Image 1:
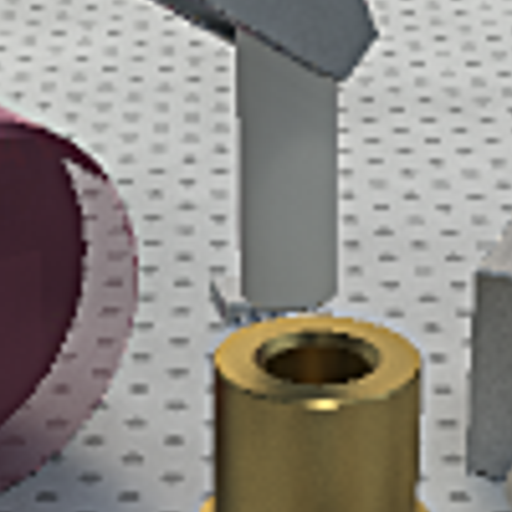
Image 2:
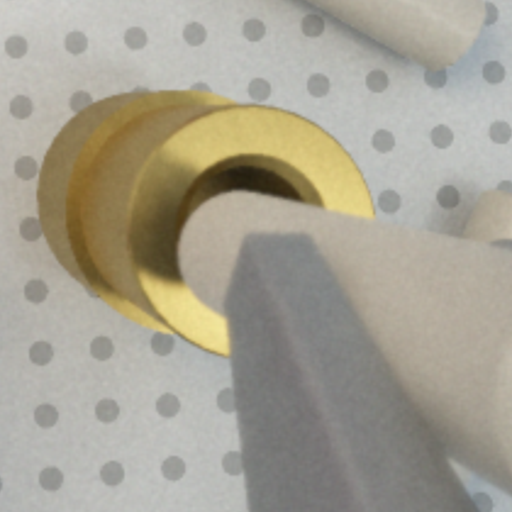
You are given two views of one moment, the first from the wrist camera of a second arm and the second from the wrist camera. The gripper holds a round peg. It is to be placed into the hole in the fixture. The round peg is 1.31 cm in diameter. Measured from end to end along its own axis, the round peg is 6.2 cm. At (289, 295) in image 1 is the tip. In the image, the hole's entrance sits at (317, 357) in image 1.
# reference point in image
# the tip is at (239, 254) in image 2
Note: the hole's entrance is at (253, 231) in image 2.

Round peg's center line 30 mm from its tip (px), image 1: (286, 80)
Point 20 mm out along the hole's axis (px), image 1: (320, 219)
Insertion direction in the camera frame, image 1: [-0.03, 0.90, 0.44]
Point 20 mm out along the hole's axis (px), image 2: (330, 255)
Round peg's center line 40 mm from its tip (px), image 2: (421, 328)
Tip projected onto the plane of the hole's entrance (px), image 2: (214, 245)
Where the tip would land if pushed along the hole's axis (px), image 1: (288, 349)
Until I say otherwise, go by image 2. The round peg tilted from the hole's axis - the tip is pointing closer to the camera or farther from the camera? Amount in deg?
Farther, 2°
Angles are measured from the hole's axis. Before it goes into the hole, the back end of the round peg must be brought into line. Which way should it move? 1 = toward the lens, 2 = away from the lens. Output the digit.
2
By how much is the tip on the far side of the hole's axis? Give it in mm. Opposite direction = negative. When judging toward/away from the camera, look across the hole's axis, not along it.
-4
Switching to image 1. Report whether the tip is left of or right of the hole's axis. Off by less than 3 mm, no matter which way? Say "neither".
Left
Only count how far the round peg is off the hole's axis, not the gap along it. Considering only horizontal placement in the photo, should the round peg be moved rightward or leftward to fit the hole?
It should be moved rightward.
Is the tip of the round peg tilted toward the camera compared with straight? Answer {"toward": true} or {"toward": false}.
{"toward": true}
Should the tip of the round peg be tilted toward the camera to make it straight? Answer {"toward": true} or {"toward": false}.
{"toward": false}
